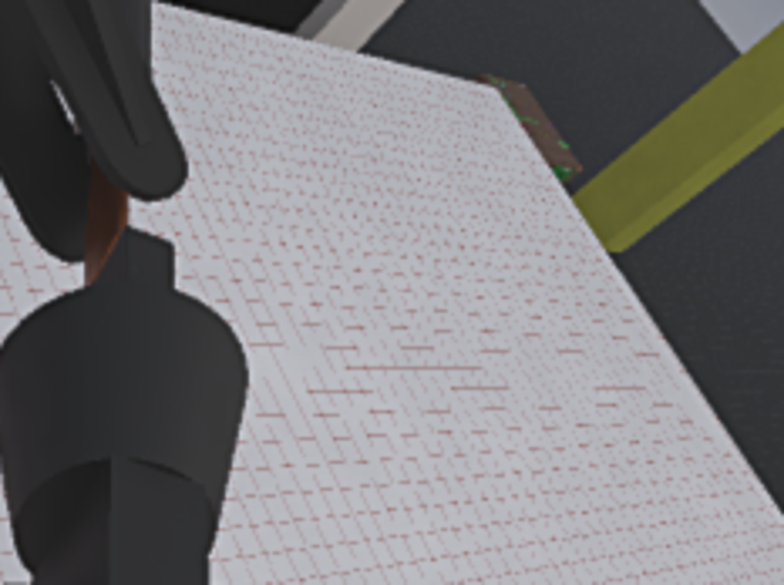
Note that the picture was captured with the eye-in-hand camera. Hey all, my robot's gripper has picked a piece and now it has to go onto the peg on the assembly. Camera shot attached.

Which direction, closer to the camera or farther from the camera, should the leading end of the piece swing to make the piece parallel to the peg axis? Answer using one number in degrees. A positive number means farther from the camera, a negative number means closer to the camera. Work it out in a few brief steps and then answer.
If it were straight, the piece would be seen about 37° from end-on
It's seen about 38° from end-on
Its rear end leans 38 - 37 = 1° farther from the camera, so its leading end points closer to the camera
Answer: 1

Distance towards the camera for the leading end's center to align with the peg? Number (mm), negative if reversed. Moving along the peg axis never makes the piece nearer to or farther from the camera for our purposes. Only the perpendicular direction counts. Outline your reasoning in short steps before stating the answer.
Leading end at [119, 287], peg at [105, 271]
Gap along the axis ≈ 21.1 mm
Pushed straight on, it lands at [121, 189]
Its miss has a component of 82.4 px closer to the camera
Scale that way ≈ 6.17 px/mm
Offset = 82.4 / 6.17 = 13.4 mm
Answer: -13.4

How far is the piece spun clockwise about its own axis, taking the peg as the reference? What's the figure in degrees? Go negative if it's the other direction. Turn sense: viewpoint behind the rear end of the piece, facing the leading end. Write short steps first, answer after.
Across its leading end, its midline runs from [95, 278] to [142, 295]
Matched to the peg, that would run from [94, 279] to [143, 295]
So it's rolled about 2° clockwise
Answer: 2

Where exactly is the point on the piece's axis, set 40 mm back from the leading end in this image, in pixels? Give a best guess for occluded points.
[114, 548]

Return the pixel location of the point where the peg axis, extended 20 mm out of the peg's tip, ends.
[101, 366]

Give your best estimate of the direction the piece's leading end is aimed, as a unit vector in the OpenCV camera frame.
[0.02, -0.63, 0.77]

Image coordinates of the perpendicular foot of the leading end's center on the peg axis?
[101, 372]

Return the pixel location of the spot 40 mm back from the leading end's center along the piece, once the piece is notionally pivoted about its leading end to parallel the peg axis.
[113, 543]
